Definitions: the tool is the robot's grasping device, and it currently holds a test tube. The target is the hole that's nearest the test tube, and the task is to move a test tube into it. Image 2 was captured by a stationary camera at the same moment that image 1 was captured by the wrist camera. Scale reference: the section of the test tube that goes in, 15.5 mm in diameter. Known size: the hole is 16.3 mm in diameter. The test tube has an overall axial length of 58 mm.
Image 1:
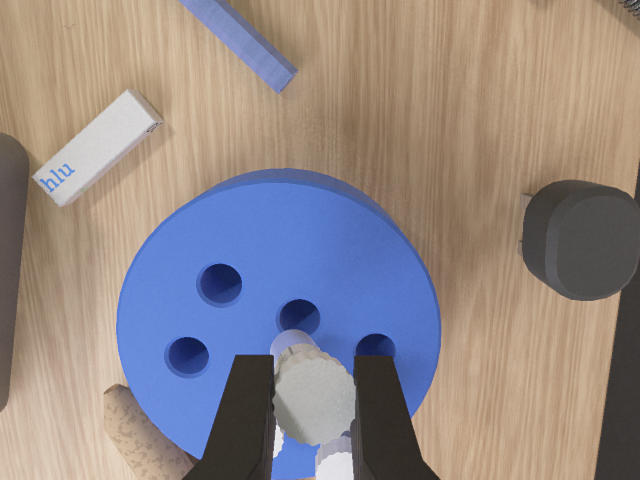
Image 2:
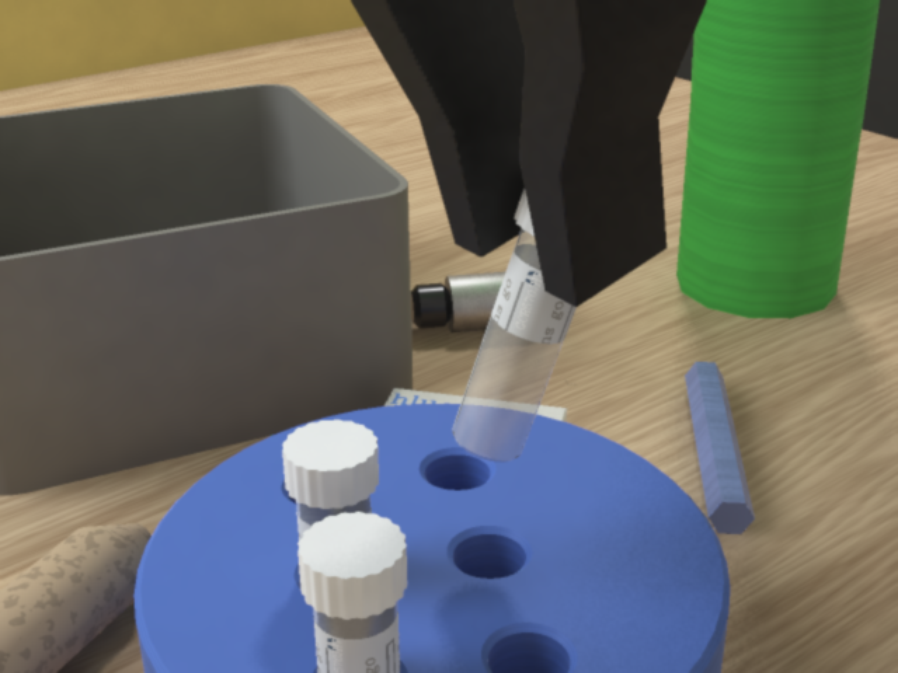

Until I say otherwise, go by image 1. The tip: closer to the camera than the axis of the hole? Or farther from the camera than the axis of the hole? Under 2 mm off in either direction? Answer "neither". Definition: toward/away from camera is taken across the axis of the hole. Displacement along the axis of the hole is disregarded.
neither
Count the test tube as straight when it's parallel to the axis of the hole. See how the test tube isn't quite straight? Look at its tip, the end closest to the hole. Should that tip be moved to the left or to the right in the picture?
Right
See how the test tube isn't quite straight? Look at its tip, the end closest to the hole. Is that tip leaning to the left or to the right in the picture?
Left
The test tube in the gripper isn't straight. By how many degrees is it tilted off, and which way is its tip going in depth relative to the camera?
16°, tip away from the camera
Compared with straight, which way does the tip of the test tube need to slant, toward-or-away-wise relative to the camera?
Toward the camera
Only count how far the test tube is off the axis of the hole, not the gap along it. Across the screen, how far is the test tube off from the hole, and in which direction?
1.4 mm to the left
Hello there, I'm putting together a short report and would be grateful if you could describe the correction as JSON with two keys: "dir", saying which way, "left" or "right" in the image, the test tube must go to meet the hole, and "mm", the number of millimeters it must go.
{"dir": "right", "mm": 1.4}
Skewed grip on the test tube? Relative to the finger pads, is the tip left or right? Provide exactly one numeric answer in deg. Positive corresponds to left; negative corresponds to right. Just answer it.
8
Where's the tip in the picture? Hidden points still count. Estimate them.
[292, 351]
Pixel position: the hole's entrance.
[299, 319]
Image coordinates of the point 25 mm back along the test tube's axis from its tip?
[300, 368]
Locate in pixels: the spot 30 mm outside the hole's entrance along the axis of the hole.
[296, 355]
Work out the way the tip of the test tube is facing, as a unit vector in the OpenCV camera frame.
[-0.14, 0.03, 0.99]
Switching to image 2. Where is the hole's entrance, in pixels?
[489, 551]
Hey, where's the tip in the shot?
[486, 443]
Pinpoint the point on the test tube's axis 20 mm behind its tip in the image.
[515, 361]
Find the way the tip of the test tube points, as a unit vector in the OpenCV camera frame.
[-0.29, 0.87, 0.40]
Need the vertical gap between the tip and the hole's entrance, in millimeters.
27.6
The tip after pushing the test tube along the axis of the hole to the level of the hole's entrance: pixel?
[485, 548]
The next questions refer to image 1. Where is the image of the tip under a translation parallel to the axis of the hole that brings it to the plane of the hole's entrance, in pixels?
[296, 320]
